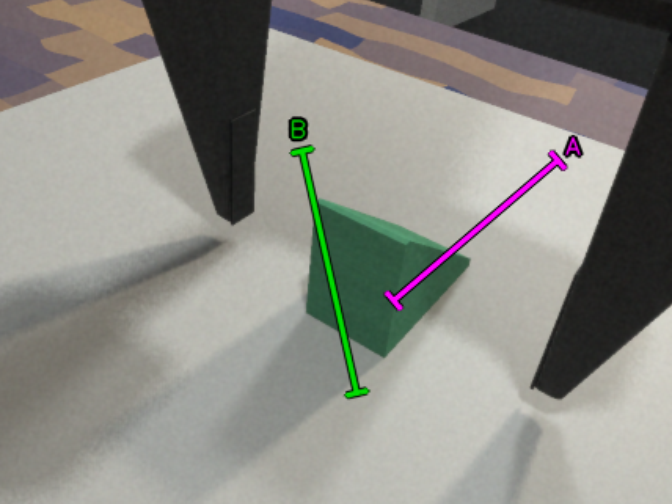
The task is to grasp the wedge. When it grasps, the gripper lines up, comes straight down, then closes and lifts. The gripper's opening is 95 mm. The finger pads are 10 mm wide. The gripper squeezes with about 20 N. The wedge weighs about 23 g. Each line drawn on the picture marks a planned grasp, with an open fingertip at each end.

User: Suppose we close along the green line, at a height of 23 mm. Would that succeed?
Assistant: No.
